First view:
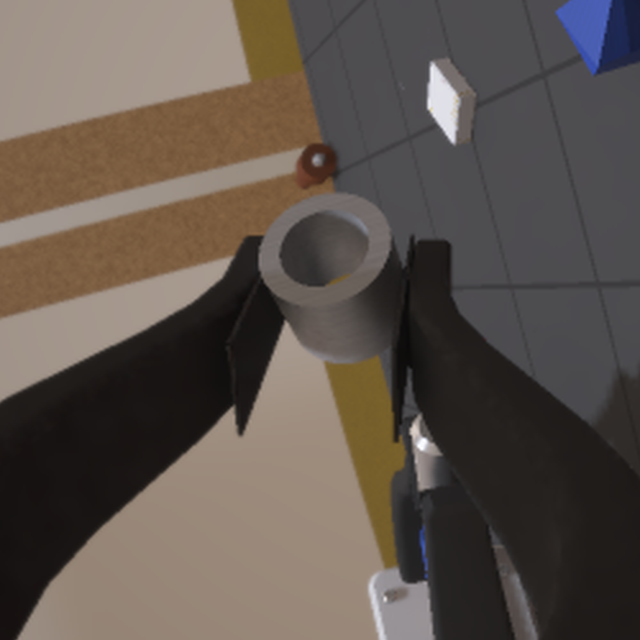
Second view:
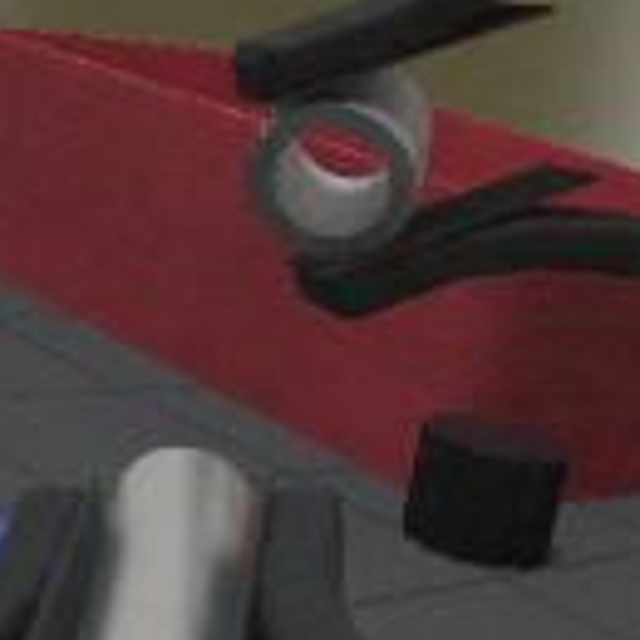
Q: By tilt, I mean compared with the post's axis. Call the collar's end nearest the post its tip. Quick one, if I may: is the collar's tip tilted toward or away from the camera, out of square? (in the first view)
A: Away

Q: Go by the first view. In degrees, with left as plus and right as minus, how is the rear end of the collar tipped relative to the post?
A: +7.6°

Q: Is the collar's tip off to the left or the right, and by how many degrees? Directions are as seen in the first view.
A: The right, 7.6°

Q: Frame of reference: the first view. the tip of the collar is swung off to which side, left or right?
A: right

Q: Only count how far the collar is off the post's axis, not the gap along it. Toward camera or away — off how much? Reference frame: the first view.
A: 16.6 mm toward the camera.

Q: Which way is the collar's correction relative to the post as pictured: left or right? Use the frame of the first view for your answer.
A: Right
